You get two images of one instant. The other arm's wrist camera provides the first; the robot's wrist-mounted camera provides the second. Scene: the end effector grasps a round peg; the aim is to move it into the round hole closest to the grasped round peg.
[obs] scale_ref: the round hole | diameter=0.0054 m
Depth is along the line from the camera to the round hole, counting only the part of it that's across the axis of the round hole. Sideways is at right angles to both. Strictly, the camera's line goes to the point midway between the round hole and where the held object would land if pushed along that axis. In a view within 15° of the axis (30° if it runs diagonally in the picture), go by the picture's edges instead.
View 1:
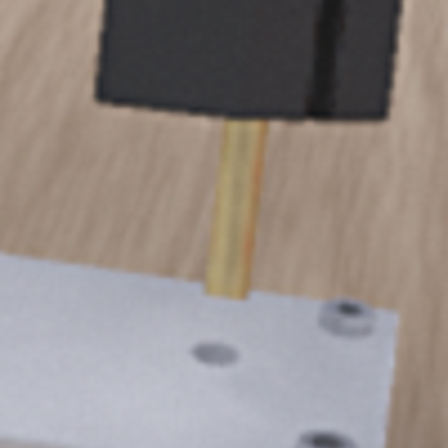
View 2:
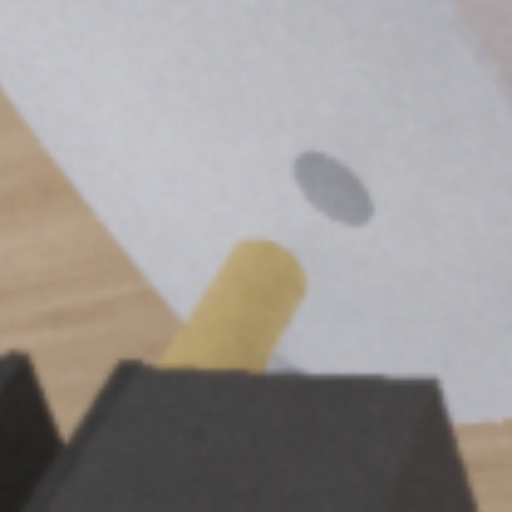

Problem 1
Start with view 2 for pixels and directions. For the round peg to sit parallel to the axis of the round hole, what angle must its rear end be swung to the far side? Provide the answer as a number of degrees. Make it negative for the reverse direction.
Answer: +19

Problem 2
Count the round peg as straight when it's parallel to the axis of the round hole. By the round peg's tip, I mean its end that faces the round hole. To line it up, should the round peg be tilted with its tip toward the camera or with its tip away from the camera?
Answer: Tilt it 19° with its tip toward the camera.

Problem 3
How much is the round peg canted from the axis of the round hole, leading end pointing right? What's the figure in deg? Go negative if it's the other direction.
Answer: -5

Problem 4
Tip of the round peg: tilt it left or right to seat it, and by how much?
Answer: Right by 5°

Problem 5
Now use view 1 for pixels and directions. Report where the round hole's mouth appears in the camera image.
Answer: (216, 354)

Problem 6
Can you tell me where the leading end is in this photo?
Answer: (226, 296)

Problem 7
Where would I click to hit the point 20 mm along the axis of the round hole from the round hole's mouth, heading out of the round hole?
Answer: (238, 182)

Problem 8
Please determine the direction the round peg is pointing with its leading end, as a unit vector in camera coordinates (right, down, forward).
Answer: [-0.09, 0.99, 0.14]

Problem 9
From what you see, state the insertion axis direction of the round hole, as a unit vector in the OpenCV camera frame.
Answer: [-0.04, 0.88, 0.47]

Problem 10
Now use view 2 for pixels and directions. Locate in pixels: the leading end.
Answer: (267, 274)

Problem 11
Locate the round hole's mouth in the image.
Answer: (332, 189)

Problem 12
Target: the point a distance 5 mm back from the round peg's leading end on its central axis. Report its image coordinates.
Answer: (235, 327)

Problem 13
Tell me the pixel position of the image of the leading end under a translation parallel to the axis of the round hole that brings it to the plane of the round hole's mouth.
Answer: (333, 193)

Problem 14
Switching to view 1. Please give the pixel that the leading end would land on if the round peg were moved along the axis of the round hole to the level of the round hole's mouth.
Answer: (218, 355)
